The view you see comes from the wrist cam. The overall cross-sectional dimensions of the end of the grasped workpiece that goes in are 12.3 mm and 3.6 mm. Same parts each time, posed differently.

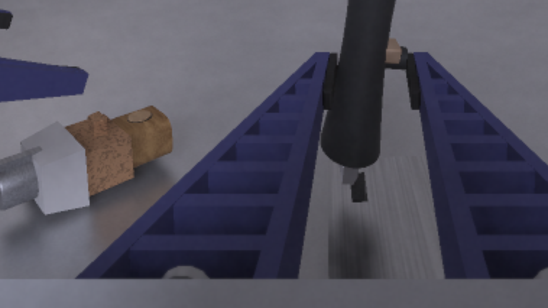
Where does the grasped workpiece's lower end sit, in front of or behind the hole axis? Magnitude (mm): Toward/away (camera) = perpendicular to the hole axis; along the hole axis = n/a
4 mm in front
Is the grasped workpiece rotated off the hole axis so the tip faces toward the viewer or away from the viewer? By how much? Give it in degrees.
0.6° away
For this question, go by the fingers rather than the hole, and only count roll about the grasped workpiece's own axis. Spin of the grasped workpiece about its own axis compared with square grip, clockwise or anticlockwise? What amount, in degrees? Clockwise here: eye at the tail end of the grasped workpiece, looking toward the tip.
8.9° anticlockwise
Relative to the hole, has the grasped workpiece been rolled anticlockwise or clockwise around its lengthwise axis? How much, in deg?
4.2° anticlockwise
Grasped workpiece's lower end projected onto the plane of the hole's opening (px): [345, 197]

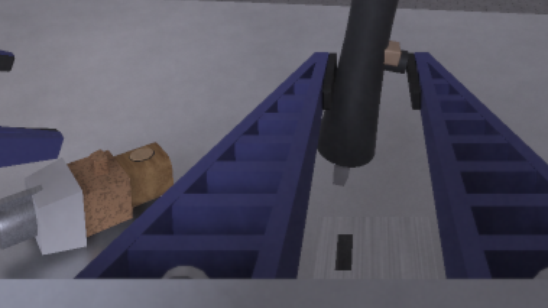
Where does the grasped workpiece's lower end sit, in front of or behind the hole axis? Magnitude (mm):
1 mm behind
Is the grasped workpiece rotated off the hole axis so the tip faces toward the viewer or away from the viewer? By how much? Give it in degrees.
1.9° toward
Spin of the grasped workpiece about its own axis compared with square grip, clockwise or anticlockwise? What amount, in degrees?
0.3° anticlockwise
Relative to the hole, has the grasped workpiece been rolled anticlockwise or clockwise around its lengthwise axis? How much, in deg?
0.0°
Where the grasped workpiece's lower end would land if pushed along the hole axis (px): [340, 248]

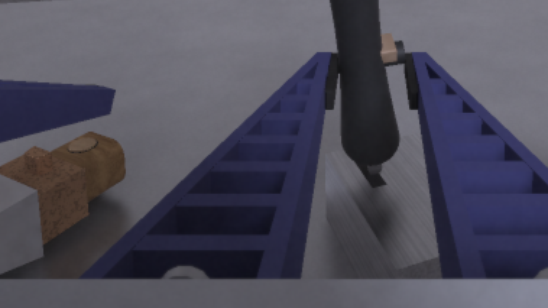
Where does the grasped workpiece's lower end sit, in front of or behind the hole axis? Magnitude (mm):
1 mm behind
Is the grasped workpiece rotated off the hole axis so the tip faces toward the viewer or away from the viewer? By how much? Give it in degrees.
12.1° away
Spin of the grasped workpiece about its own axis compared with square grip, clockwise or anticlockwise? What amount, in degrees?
7.6° anticlockwise
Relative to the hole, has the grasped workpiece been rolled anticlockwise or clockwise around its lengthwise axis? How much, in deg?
15.6° clockwise
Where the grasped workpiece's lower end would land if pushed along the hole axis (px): [373, 169]

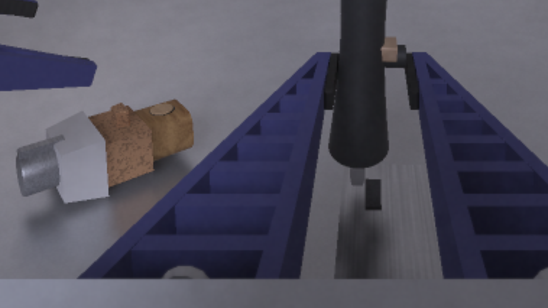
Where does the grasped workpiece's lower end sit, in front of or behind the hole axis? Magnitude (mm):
1 mm behind
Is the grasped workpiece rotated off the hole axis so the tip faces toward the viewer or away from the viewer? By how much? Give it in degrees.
0.0°
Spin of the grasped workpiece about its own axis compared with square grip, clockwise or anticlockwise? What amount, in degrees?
0.0°
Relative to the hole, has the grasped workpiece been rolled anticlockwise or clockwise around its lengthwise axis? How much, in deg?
0.0°
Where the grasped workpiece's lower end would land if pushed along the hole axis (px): [357, 191]

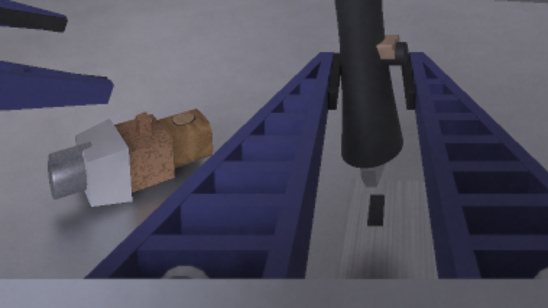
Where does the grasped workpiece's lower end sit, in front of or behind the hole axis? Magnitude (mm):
4 mm in front
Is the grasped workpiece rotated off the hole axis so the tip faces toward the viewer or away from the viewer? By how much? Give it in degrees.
2.9° toward
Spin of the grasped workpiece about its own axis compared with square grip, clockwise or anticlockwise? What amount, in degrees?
13.5° clockwise
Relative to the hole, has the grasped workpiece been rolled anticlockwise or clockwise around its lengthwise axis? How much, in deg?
9.7° clockwise
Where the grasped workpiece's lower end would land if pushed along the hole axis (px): [375, 221]

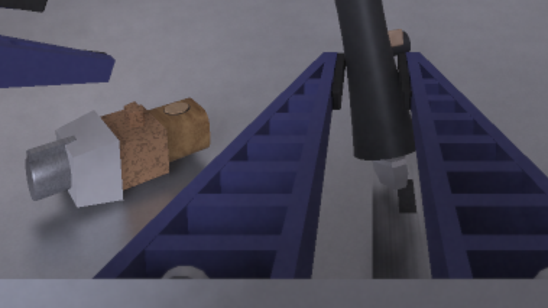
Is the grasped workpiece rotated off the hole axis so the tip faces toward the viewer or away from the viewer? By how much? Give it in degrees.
18.0° toward
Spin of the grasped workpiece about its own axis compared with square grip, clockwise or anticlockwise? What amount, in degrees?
21.9° anticlockwise
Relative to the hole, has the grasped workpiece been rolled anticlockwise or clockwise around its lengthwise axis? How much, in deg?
23.7° anticlockwise
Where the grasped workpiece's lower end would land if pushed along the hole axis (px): [393, 195]

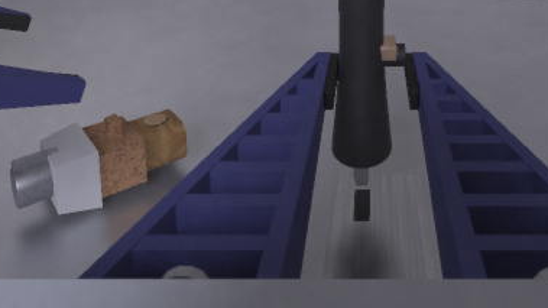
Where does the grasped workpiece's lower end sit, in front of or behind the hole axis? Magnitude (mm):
0 mm
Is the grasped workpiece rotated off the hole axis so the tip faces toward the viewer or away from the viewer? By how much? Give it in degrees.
0.0°
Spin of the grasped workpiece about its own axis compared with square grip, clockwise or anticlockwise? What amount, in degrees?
0.0°
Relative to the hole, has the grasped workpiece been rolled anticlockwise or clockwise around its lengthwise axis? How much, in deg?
0.0°
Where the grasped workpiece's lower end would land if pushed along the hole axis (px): [361, 204]
